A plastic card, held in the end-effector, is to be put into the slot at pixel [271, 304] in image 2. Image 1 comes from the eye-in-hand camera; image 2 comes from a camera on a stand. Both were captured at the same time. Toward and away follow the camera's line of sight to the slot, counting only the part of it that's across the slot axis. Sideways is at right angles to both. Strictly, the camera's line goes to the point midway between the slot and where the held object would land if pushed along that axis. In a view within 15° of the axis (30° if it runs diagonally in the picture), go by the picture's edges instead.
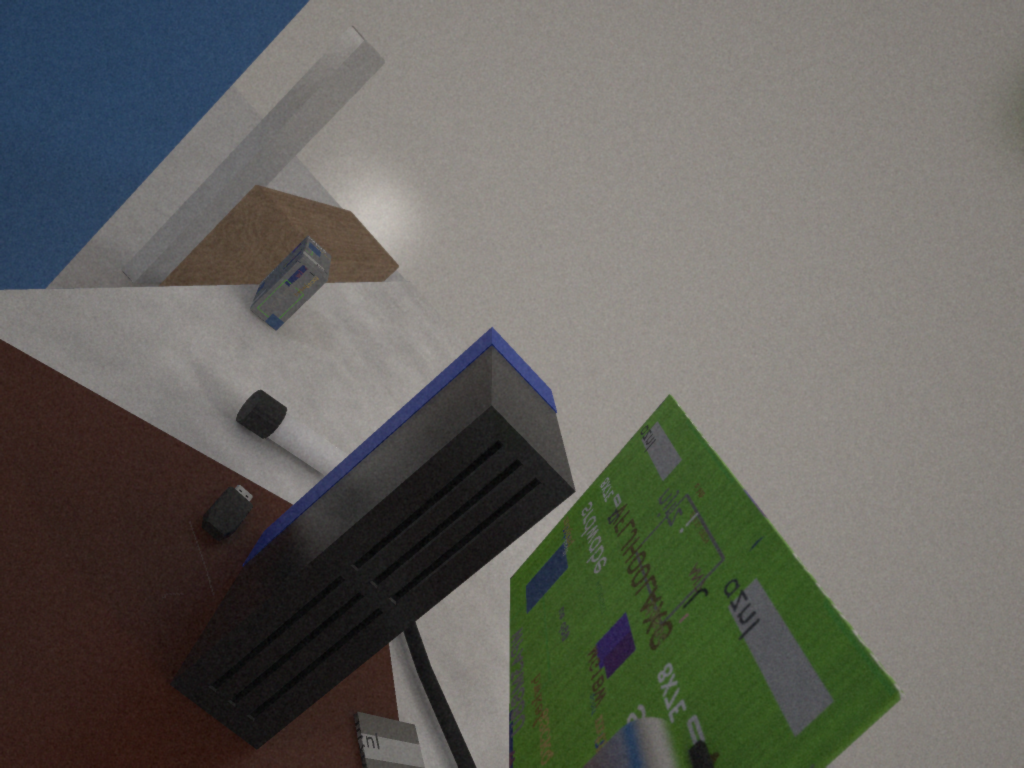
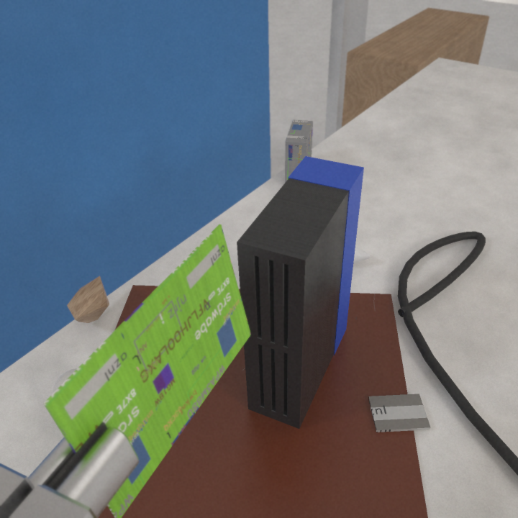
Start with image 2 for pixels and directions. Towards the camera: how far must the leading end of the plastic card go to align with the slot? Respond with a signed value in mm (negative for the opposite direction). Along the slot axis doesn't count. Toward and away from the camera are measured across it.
-40.3
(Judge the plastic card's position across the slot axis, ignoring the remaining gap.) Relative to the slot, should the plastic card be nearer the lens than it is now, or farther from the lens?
Farther
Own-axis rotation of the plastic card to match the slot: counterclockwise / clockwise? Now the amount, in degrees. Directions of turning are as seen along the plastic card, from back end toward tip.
10.6 deg clockwise
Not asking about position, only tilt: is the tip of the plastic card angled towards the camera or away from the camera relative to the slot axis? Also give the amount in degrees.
1.0 deg towards
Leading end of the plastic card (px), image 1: (587, 490)
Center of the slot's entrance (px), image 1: (444, 525)
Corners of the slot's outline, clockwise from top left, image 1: (372, 581), (515, 461), (520, 466), (377, 585)
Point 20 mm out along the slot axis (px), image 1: (439, 565)
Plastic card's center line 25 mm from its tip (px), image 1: (603, 550)
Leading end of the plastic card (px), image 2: (236, 283)
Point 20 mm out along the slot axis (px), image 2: (253, 331)
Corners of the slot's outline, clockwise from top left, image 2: (268, 260), (272, 262), (273, 342), (270, 341)
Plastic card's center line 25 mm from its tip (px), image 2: (202, 324)
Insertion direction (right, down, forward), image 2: [0.42, -0.58, 0.70]
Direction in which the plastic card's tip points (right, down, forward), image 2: [0.46, -0.57, 0.68]
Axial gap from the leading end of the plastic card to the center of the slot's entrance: 36.0 mm
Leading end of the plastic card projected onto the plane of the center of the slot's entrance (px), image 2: (273, 232)
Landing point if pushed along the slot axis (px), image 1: (569, 429)
